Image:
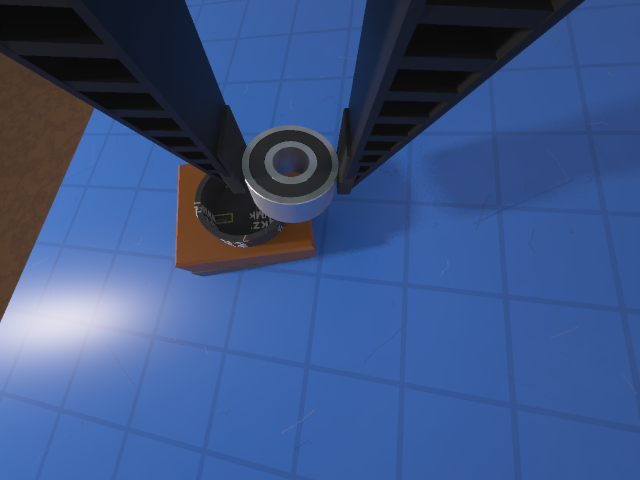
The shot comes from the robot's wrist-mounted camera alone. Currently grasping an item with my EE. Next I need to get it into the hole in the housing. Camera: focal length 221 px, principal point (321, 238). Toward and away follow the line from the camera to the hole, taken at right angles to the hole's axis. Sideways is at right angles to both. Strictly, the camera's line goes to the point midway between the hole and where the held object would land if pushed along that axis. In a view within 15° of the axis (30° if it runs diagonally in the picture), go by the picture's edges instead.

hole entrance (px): (242, 196)
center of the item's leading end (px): (293, 185)
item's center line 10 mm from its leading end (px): (291, 172)
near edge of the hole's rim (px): (255, 232)
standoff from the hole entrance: 6 mm
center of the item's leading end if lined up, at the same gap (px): (238, 190)
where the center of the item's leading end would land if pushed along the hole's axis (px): (294, 191)

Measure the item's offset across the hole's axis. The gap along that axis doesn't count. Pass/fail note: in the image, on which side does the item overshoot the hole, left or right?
Right

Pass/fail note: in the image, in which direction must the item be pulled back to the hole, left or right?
Left

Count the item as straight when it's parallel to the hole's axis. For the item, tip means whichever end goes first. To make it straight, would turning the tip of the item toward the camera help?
No

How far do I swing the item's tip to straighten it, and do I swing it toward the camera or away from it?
4°, away from the camera
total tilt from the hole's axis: 4°
